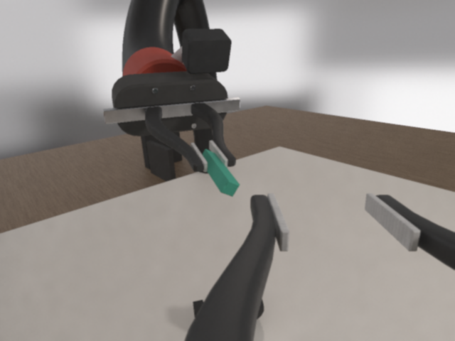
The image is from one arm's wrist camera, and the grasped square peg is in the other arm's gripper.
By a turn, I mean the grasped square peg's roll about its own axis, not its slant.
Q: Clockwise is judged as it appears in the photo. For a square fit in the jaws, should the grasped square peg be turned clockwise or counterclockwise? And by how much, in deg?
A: 31° counterclockwise
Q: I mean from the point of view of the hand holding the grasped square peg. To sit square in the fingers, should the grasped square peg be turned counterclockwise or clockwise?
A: Clockwise
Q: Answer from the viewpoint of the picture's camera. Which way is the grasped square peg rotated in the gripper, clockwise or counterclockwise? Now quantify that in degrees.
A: 31° clockwise
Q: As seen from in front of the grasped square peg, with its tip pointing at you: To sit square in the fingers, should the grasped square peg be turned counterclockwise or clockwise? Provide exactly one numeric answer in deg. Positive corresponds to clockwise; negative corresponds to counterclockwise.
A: -31
